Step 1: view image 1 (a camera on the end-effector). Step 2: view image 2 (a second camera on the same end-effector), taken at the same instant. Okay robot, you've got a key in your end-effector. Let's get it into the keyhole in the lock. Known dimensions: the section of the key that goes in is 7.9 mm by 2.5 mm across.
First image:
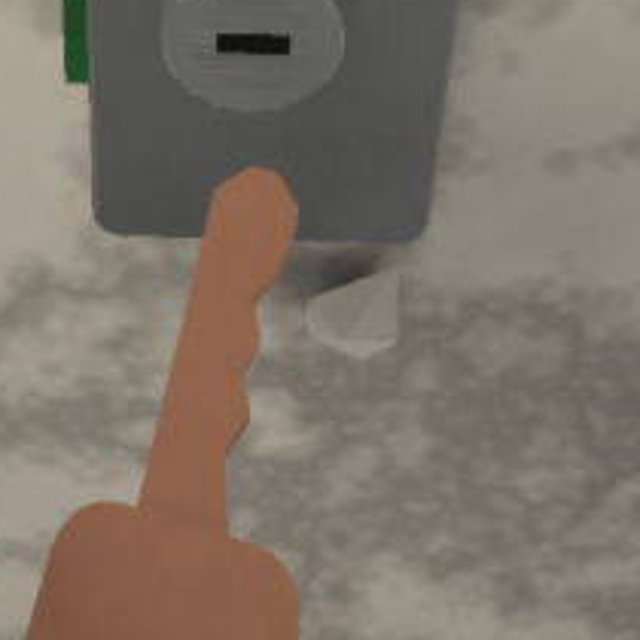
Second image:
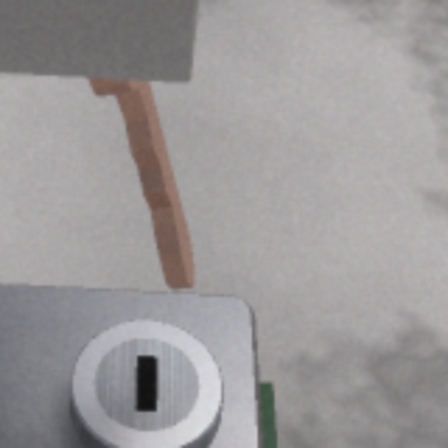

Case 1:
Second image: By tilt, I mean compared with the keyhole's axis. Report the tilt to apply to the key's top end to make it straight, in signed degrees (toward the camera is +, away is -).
+13°
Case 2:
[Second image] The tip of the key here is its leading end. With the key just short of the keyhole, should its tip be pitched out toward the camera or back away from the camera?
Back away from the camera
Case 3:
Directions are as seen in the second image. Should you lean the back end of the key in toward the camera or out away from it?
toward
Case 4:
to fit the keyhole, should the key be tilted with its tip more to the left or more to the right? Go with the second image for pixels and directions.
left
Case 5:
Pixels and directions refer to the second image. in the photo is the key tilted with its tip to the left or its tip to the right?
right
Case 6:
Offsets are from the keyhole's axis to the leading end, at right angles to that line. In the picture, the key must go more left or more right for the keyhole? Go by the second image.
More left
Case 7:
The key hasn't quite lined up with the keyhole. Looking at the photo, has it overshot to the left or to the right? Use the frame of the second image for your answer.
It has overshot to the right.
